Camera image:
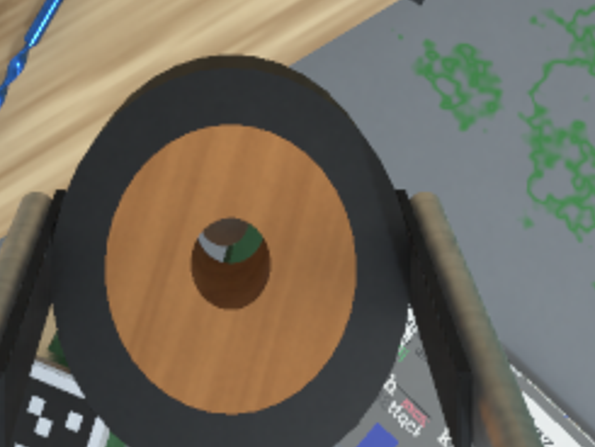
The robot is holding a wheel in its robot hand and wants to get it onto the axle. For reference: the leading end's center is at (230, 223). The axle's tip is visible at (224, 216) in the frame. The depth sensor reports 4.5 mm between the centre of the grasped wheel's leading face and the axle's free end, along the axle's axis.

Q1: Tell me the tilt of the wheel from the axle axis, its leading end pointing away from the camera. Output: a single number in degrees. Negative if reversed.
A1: 0.0
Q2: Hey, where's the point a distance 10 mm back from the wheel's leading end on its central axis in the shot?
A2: (230, 245)
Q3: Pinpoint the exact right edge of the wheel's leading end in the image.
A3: (387, 225)
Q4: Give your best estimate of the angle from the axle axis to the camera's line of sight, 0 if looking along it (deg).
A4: 15.2
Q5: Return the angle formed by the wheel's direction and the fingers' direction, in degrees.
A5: 16.5
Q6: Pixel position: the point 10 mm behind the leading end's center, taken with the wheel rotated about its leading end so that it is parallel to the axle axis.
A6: (230, 245)
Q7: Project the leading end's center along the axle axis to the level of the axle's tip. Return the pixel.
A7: (230, 213)
